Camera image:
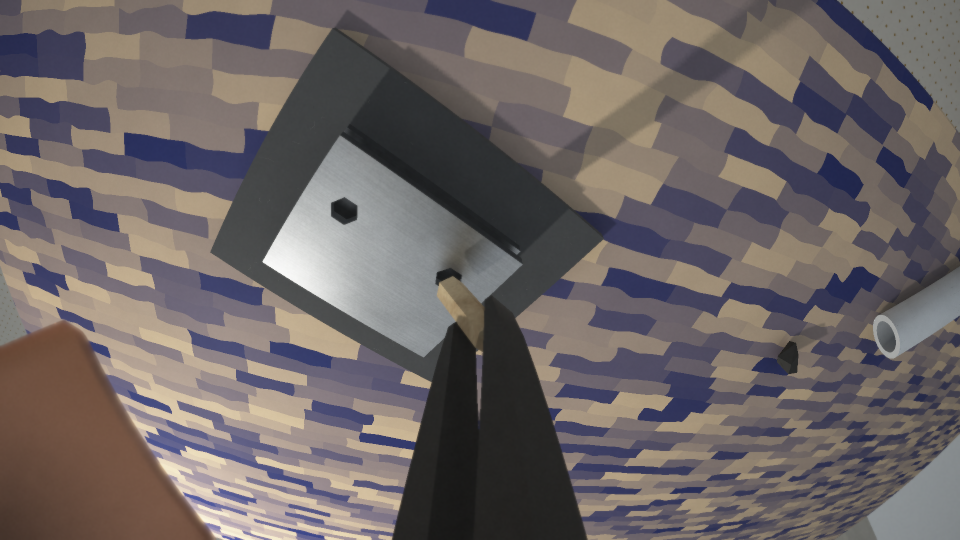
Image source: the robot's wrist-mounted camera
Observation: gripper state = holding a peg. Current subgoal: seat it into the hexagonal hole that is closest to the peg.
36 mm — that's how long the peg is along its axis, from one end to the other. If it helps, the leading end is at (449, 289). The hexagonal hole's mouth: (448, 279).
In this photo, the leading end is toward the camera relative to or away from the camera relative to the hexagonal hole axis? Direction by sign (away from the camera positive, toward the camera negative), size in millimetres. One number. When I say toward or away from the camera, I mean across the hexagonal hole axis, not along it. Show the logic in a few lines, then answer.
Leading end at (449, 289), hexagonal hole at (448, 279)
Gap along the axis ≈ 5.8 mm
Pushed straight in, it lands at (450, 280)
Its miss has a component of 0.6 px away from the camera
Scale that way ≈ 2.12 px/mm
Offset = 0.6 / 2.12 = 0.3 mm
Answer: 0.3

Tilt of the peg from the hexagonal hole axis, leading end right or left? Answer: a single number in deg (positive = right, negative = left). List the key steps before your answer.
Leading end at (449, 289)
30 mm back along its center line: (482, 329)
If it were straight, that would be at (446, 346)
The difference has a component of 34.8 px right
At about 3.15 px/mm, that's 34.8 / 3.15 = 11.0 mm
Its tail end leans asin(11.0 / 30) = 22° that way, so its leading end points left
Answer: -22

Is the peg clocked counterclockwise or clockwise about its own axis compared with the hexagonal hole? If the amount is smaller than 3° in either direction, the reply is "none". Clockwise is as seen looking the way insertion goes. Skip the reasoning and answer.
clockwise

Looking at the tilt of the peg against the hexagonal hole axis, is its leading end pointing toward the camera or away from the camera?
away
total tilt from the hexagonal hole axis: 24°
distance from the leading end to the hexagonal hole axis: 0.7 mm
